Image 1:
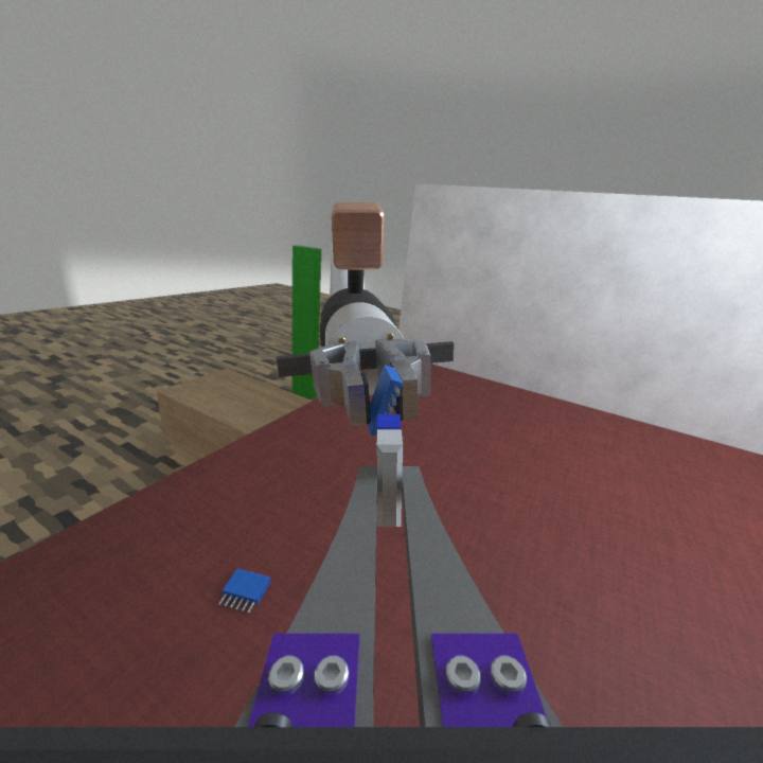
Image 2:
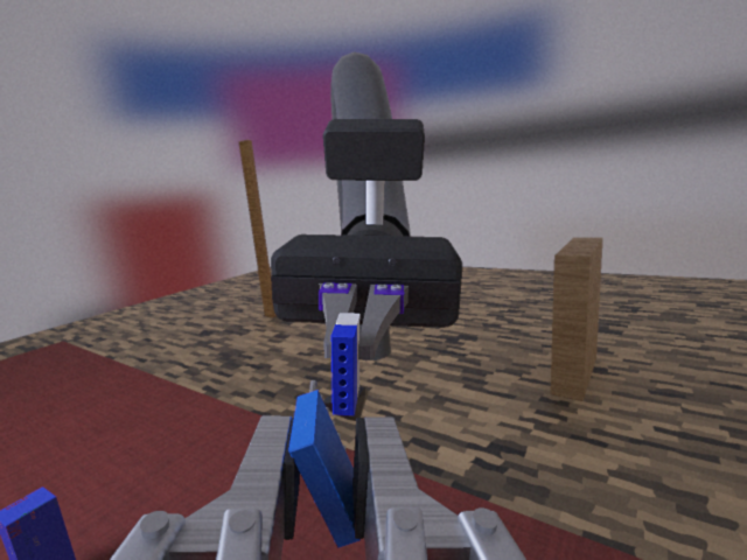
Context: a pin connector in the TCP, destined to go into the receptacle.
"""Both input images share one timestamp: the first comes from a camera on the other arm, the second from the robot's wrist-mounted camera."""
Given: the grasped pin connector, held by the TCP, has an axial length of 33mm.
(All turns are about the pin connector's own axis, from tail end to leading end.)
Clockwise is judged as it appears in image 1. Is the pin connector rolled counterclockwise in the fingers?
no
